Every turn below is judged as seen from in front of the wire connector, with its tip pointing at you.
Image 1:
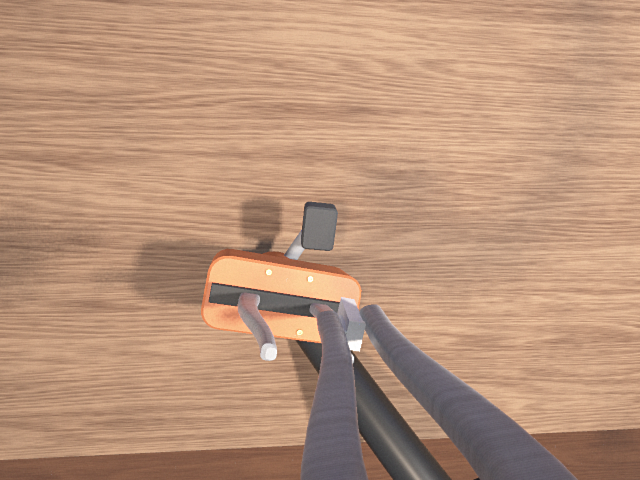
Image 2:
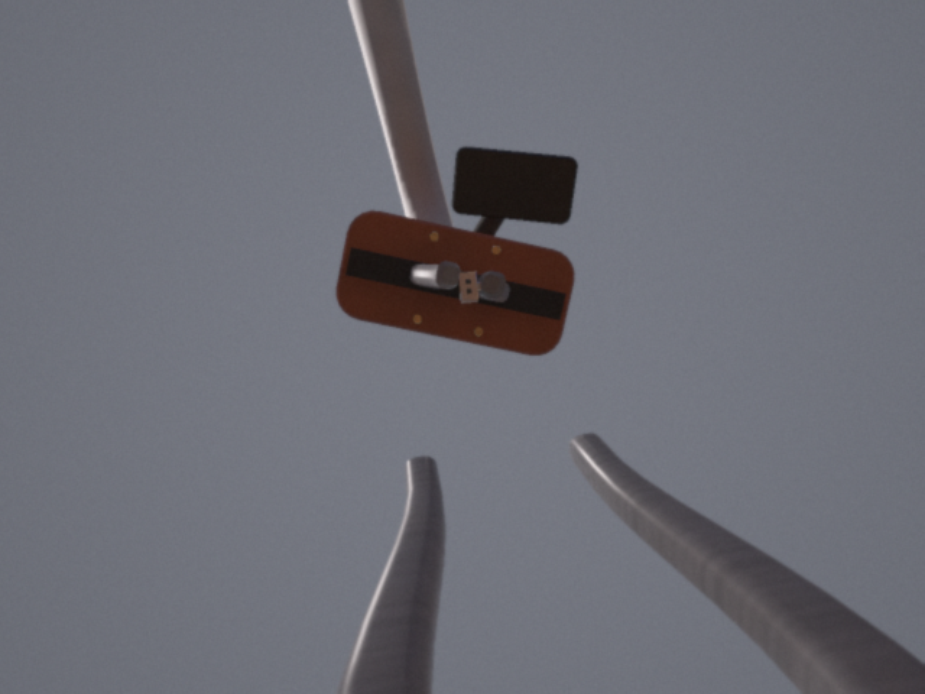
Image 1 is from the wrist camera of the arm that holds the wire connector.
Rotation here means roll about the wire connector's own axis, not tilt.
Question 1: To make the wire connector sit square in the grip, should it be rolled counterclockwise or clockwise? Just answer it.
Clockwise
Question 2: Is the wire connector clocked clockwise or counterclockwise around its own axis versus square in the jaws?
Counterclockwise
